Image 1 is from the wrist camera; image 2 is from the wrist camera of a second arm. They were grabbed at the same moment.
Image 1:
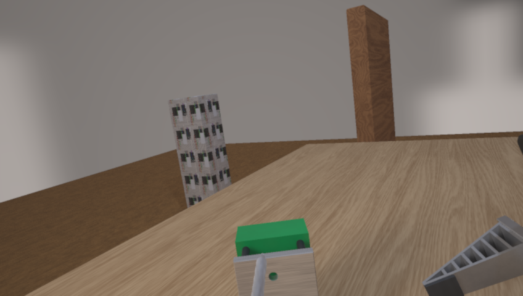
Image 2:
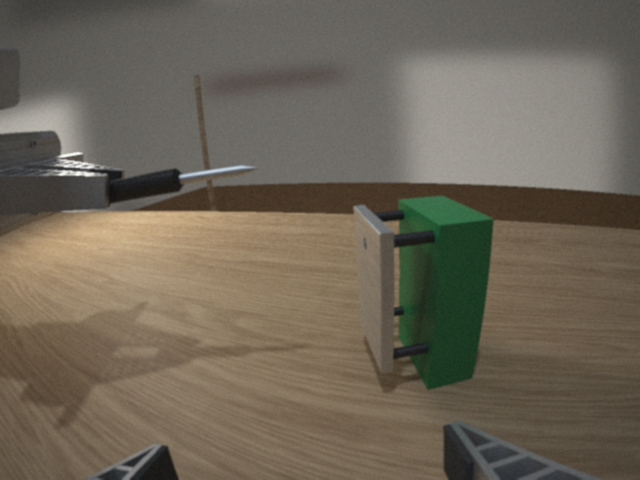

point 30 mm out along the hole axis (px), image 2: (295, 252)
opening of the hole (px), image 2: (365, 243)
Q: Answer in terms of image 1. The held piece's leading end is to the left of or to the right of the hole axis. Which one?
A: left
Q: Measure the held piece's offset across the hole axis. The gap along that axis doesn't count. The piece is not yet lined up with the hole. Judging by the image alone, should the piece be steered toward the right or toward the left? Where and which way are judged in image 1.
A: Toward the right
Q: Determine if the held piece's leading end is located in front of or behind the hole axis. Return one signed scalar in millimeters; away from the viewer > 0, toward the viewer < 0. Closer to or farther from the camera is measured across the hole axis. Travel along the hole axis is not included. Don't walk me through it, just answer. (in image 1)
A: -37
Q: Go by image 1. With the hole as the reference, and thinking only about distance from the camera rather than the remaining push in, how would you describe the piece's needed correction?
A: Further from the camera
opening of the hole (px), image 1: (273, 276)
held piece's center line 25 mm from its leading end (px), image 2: (198, 176)
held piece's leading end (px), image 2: (257, 168)
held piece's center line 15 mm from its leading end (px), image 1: (260, 274)
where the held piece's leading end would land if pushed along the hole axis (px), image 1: (262, 216)
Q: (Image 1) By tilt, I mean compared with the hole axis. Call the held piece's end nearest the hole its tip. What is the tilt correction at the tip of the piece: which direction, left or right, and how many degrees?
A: Left, 4°
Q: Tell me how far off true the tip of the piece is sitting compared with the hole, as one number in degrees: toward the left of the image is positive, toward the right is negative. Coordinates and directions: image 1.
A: -4°
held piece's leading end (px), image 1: (262, 253)
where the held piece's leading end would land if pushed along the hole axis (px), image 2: (359, 157)
